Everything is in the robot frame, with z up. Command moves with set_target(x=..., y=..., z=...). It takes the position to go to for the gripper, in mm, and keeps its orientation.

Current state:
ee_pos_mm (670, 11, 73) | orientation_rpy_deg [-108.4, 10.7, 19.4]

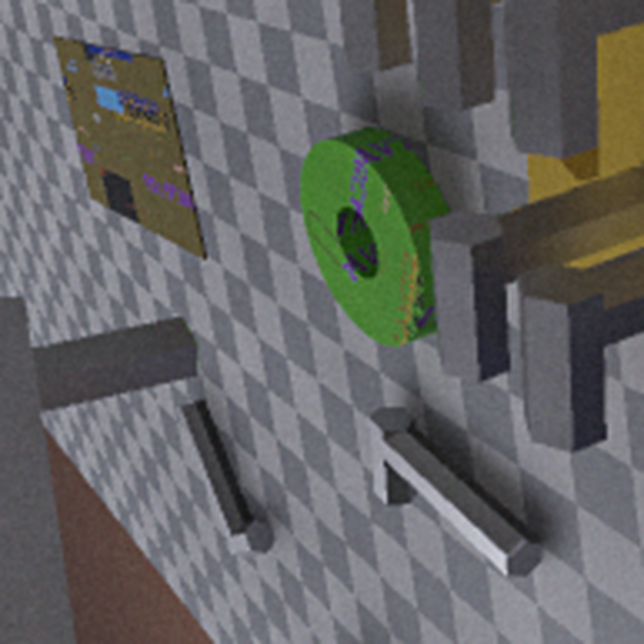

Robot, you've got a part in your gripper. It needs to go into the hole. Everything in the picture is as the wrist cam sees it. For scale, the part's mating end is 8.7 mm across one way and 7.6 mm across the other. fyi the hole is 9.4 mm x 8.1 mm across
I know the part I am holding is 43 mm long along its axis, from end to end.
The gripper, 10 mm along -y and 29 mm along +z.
set_target(x=670, y=1, z=102)
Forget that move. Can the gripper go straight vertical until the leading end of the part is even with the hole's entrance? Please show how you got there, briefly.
Now at (670, 11, 73)
Move by (0, 0, -57)
x: 670 + 0 = 670
y: 11 + 0 = 11
z: 73 - 57 = 16
So: set_target(x=670, y=11, z=16)
